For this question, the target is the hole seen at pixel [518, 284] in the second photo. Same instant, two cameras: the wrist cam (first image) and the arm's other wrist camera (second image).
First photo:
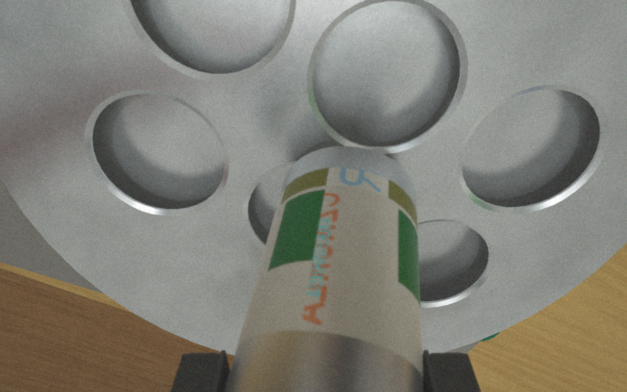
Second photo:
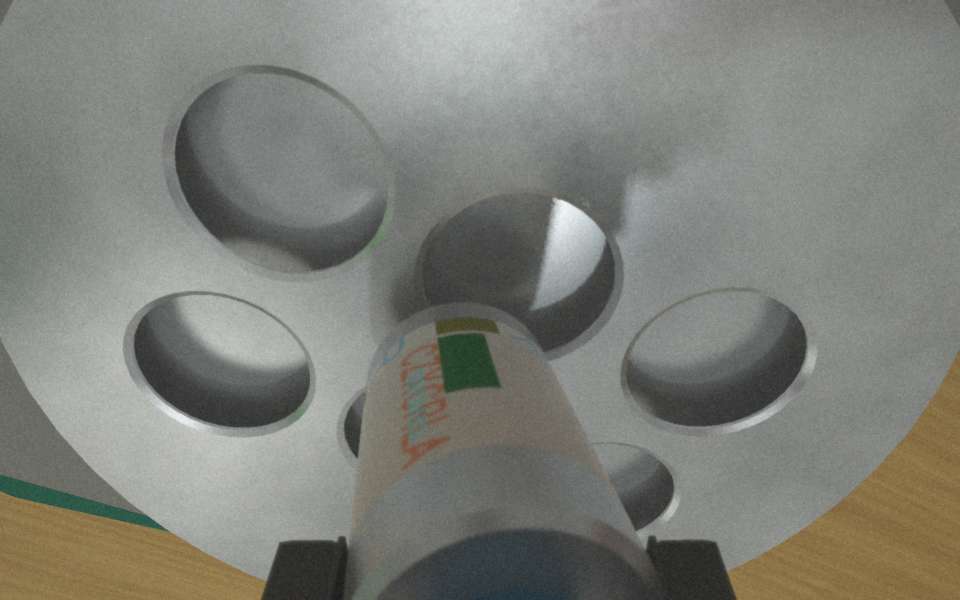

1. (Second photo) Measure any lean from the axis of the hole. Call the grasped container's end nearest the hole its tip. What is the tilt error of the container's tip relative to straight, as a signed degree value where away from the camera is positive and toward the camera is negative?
+13°
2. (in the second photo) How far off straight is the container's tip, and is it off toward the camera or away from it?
13°, away from the camera
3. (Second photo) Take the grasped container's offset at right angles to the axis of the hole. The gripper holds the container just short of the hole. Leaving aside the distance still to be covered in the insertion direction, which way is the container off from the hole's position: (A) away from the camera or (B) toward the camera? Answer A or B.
A
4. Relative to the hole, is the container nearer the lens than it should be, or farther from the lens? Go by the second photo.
Farther
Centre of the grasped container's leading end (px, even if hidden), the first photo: (348, 193)
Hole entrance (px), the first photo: (307, 217)
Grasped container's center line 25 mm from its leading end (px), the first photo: (341, 248)
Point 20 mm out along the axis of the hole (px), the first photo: (306, 248)
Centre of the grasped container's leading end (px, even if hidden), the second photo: (458, 384)
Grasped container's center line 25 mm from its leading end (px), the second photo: (468, 436)
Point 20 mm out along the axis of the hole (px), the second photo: (521, 329)
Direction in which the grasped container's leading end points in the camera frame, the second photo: [-0.12, -0.34, 0.93]
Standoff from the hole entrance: 14.8 mm
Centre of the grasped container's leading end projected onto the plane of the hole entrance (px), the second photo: (460, 349)
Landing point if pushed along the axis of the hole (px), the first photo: (346, 173)
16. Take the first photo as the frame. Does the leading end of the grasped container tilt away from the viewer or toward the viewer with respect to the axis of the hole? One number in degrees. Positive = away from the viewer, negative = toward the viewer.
-13
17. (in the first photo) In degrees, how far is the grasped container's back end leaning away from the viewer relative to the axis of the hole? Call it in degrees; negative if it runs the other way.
13
